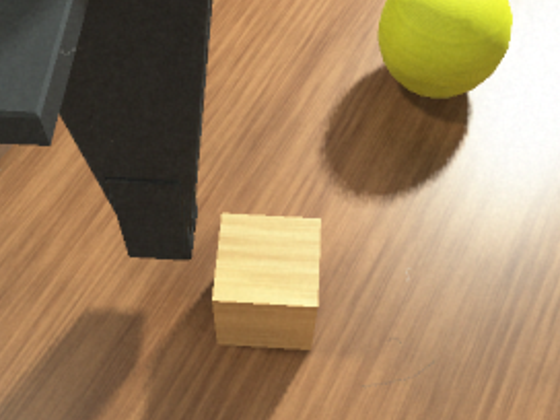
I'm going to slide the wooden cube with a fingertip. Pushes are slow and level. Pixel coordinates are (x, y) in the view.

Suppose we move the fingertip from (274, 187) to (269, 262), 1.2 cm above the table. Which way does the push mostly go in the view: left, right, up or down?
down

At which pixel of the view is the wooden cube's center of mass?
(267, 283)

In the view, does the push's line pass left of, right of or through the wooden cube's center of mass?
Through it

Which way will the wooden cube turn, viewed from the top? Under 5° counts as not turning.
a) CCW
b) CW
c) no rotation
c
